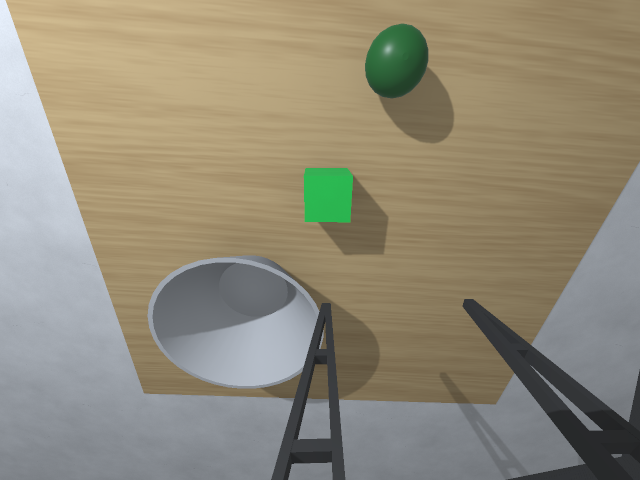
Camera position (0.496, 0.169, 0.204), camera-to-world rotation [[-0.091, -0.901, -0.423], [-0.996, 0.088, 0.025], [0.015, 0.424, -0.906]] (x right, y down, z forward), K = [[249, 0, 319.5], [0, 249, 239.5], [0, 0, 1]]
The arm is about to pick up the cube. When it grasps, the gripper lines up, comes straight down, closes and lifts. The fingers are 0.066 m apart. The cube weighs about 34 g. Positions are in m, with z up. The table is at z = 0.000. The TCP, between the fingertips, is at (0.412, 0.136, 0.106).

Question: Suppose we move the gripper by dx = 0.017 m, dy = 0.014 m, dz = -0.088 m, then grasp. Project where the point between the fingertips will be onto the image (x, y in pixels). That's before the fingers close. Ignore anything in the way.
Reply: (346, 215)

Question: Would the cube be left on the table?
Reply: Yes.
